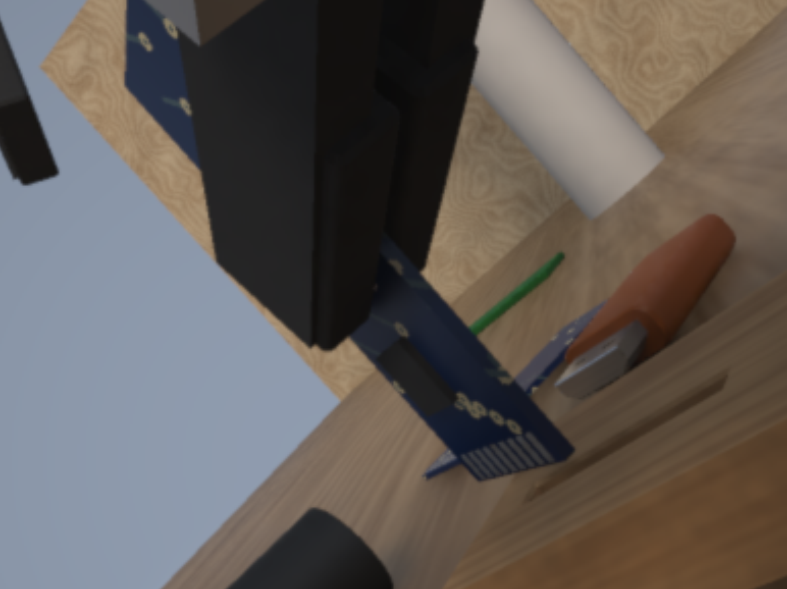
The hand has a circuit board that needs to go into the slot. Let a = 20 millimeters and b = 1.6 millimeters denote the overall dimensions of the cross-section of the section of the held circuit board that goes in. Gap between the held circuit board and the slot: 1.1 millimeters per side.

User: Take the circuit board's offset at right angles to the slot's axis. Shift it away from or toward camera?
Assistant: Toward

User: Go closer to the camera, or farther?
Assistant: Closer.

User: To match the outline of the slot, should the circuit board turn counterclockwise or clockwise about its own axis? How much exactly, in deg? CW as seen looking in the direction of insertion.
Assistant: counterclockwise, 32°

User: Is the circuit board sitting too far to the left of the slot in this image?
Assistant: Yes

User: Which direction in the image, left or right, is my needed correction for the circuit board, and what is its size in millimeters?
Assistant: Right, 8.3 mm
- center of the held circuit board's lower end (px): [523, 468]
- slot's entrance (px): [616, 442]
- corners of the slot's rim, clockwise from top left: [534, 484], [726, 370], [719, 389], [523, 503]
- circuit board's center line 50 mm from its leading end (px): [191, 95]
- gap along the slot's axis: 0.0018 m
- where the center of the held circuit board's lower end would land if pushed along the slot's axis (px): [534, 481]
